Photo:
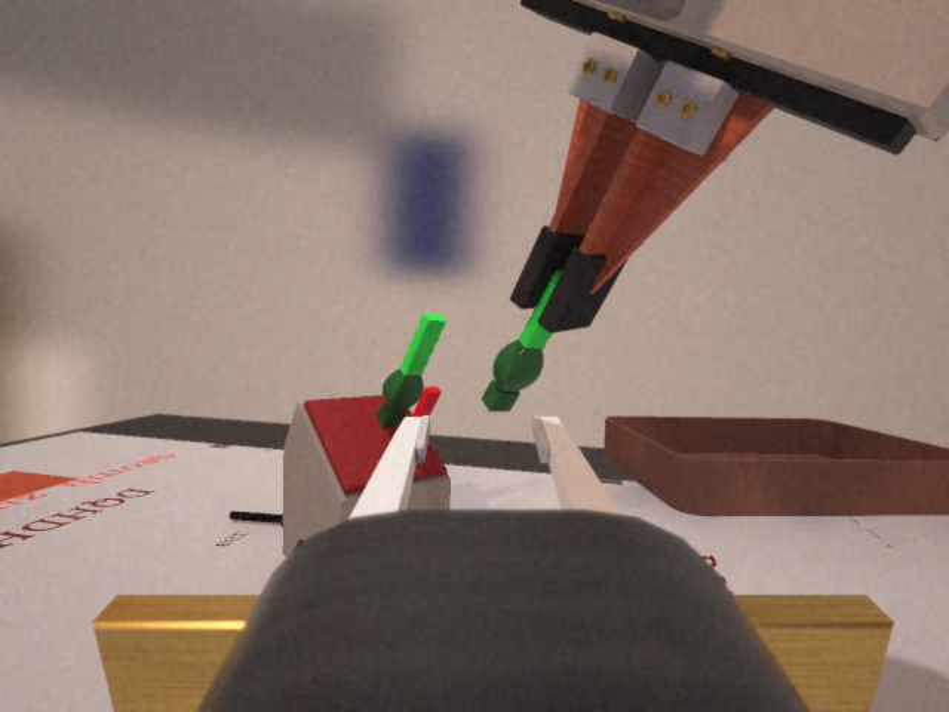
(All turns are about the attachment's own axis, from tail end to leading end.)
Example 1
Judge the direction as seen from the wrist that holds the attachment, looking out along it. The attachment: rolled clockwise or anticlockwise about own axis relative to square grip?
clockwise
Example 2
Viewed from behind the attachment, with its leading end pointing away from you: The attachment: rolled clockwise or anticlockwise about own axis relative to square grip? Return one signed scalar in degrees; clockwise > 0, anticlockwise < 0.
14.5
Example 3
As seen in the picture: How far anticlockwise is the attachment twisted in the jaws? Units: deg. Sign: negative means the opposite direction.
-14.5
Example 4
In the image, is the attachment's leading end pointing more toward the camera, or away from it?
away
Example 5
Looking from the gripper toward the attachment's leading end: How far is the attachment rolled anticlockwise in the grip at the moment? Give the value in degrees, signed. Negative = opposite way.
-14.5
